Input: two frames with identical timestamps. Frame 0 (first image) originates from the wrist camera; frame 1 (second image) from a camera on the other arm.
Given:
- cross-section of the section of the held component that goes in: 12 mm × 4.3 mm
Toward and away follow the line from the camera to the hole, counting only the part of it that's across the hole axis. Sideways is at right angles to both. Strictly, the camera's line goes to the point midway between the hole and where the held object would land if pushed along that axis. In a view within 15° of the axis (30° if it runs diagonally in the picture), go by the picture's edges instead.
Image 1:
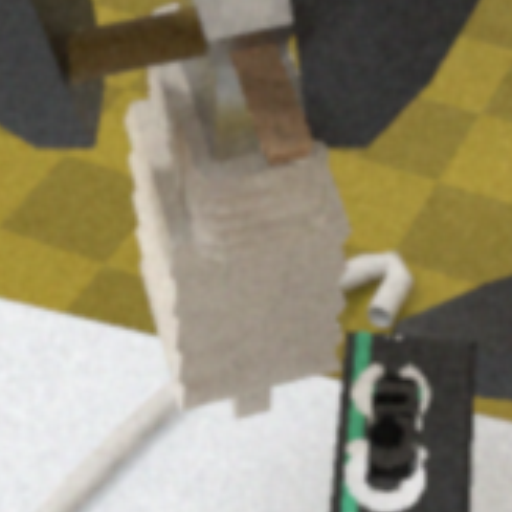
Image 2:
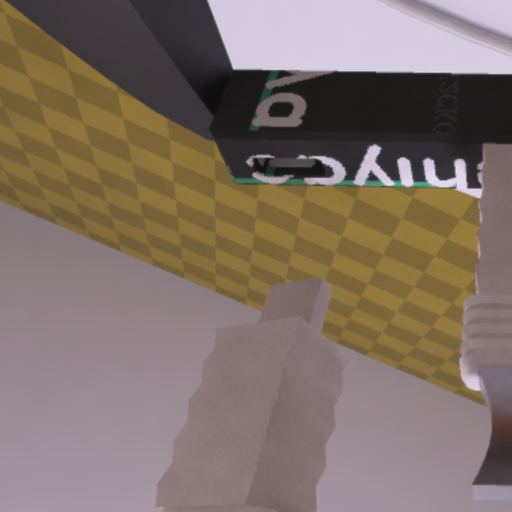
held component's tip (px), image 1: [239, 369]
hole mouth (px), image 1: [394, 425]
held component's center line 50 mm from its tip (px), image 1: [233, 78]
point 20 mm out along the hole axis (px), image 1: [403, 344]
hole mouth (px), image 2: [288, 167]
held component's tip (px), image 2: [301, 286]
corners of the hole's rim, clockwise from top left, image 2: [250, 158], [320, 159], [326, 176], [257, 175]
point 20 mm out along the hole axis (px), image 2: [260, 262]
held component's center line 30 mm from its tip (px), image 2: [251, 454]
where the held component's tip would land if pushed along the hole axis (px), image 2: [318, 219]
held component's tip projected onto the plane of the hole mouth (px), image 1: [243, 429]

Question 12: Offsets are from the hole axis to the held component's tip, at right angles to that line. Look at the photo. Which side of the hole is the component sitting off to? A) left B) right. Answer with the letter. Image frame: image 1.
A

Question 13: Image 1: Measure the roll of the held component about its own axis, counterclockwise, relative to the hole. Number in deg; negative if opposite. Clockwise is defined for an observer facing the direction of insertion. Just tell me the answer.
22

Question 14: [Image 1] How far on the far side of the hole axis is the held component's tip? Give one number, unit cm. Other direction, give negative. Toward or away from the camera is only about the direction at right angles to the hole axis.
-0.08

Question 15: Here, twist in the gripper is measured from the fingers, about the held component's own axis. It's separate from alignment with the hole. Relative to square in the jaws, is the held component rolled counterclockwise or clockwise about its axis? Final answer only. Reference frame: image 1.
counterclockwise

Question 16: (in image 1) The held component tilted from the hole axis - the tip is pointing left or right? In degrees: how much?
left, 1 degree

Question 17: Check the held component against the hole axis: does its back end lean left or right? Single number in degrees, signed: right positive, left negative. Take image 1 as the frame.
1

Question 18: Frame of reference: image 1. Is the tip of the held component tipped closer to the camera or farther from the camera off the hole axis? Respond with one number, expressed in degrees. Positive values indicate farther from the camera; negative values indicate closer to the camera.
-2

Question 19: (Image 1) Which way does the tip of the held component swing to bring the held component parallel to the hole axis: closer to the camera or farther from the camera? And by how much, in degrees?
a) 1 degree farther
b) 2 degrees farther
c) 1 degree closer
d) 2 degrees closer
b
